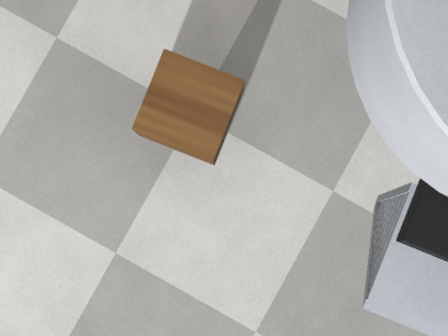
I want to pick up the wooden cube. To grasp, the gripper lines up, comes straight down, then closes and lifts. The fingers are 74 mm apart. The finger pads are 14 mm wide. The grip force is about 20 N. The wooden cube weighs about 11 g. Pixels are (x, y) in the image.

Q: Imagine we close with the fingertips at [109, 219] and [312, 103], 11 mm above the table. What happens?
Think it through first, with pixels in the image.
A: Way in: clear.
The fingers overlap it by 15 mm from their tips.
They only catch its edge, so the first finger pushes it aside.
Answer: A finger catches its edge, and pushes it aside.
